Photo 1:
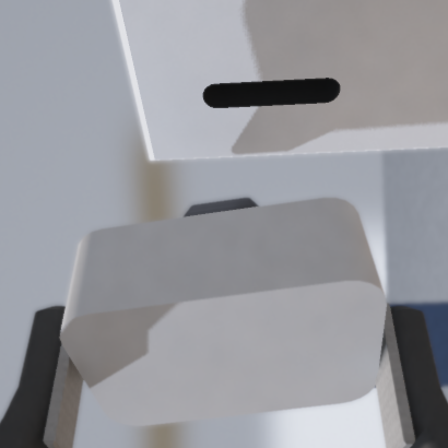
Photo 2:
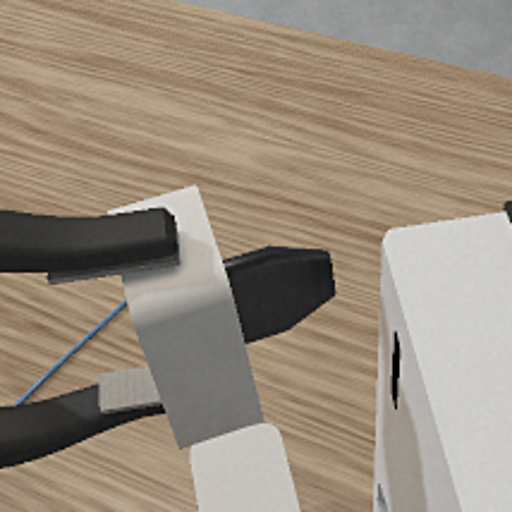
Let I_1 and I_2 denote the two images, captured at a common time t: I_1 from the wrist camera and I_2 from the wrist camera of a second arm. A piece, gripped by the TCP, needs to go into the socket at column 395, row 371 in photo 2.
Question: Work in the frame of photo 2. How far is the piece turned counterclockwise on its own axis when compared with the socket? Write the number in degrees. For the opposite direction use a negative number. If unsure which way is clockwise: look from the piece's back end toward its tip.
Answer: +4
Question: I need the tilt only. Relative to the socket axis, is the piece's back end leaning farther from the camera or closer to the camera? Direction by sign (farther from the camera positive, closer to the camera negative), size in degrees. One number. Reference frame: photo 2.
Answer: -2
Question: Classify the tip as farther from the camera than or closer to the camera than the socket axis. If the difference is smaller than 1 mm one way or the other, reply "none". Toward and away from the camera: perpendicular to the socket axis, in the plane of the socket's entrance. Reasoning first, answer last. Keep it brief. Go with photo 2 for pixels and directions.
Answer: Photo 2: tip at [331, 272], socket at [395, 371]
Photo 1: tip at [220, 205], socket at [271, 93]
Let g be the gap along the axis, d the offset away from photo 2's camera, and s the offset downward in photo 2
s ≈ -26.7 mm
In photo 2 it looks 11.5 mm out along the axis: 0.99 g + 0.15 d + 0.01 s = 11.5
In photo 1 it looks -14.5 mm across the axis (right is positive): 0.79 d + 0.61 s = -14.5
Solving: g = 11.5 mm, d = 2.3 mm
Answer: farther
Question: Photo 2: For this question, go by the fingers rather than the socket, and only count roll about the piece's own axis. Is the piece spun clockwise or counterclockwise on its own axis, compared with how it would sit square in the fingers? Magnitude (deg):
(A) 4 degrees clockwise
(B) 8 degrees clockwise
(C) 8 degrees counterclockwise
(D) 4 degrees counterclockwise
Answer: C
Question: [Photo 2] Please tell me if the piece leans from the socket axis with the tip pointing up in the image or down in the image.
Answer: up
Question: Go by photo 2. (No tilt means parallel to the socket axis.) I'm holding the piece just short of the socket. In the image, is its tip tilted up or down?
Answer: Up
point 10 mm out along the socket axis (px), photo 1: [273, 122]
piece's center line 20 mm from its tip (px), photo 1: [224, 260]
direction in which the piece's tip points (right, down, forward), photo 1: [-0.05, -0.76, 0.65]
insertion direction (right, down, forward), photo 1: [0.00, -0.85, 0.53]
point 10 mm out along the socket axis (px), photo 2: [356, 378]
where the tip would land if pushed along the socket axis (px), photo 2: [375, 266]
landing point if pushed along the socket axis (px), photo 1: [221, 173]
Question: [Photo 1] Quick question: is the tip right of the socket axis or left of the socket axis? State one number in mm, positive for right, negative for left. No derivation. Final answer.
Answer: -12.6
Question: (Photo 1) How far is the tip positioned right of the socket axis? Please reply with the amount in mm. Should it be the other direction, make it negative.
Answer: -12.6
